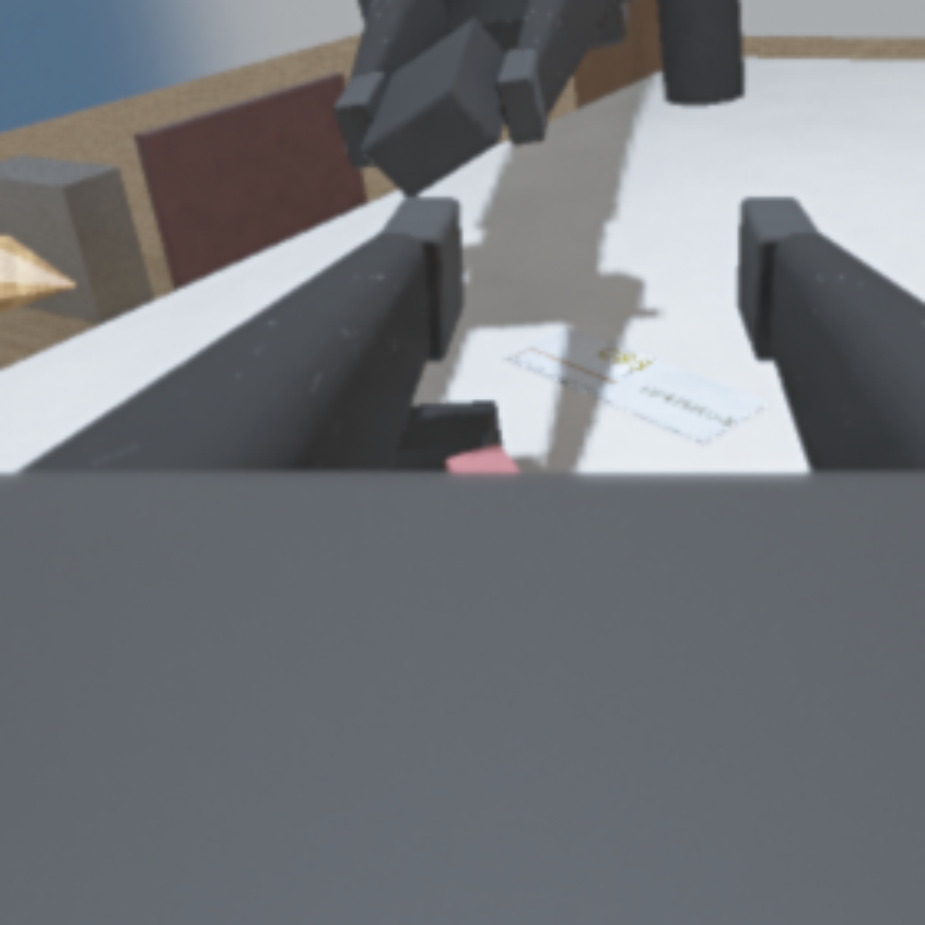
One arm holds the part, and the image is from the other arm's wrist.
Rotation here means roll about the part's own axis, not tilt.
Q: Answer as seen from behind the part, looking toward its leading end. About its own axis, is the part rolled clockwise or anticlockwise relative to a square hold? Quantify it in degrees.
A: 25.4° clockwise

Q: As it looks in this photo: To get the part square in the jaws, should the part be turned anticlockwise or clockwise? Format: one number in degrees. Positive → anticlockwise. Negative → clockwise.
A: -25.4

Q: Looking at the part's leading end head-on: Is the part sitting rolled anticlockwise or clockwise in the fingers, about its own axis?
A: Anticlockwise

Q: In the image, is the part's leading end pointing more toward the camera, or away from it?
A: Toward

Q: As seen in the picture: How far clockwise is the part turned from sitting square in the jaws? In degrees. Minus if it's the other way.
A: -25.4
